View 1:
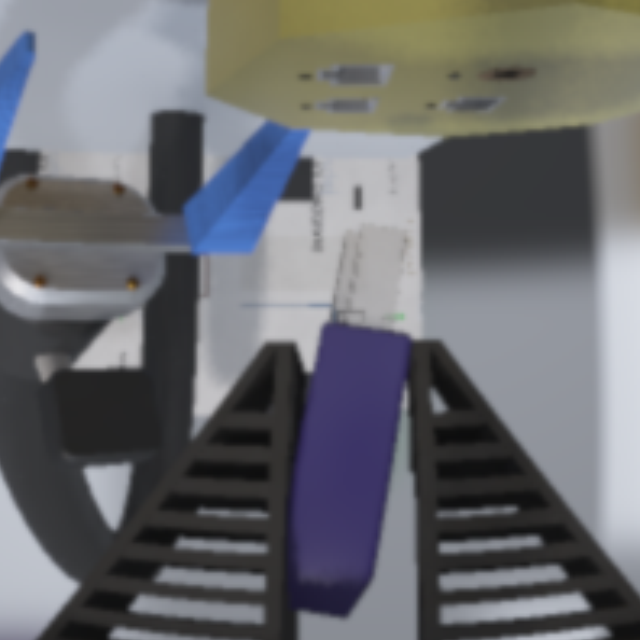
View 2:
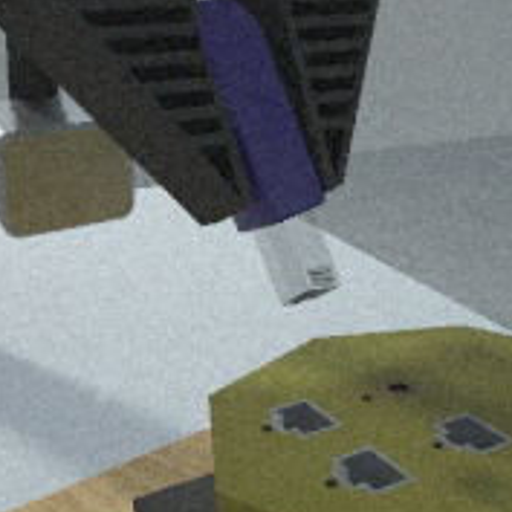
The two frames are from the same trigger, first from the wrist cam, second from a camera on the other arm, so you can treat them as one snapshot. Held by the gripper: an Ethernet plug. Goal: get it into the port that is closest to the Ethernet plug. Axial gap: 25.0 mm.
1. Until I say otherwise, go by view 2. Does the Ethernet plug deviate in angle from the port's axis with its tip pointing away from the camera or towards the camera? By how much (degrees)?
Towards, 11°
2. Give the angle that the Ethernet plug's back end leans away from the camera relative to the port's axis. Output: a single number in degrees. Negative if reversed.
11
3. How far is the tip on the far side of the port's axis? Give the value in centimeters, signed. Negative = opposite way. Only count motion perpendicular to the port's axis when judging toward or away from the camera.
0.2
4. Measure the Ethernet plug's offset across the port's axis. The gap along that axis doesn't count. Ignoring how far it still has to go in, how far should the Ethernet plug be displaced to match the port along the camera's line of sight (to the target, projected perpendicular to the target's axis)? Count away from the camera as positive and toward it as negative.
-2 mm
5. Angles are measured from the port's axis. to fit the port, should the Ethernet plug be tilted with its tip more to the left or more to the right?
left
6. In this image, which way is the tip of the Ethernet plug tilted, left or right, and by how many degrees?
Right, 19 degrees
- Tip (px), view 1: (383, 240)
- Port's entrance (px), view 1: (360, 75)
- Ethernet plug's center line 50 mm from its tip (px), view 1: (323, 584)
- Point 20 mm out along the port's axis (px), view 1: (363, 207)
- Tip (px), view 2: (311, 294)
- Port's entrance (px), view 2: (304, 417)
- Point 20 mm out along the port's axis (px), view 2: (300, 322)
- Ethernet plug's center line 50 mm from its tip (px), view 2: (207, 28)
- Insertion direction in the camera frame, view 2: [0.02, 0.92, 0.40]
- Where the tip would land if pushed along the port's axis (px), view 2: (316, 413)
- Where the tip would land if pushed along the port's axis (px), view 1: (379, 74)
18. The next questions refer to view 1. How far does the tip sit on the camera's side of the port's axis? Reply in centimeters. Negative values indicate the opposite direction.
0.0
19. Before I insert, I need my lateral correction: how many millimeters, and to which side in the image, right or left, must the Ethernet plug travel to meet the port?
3 mm, left
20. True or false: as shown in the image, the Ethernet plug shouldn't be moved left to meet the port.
False
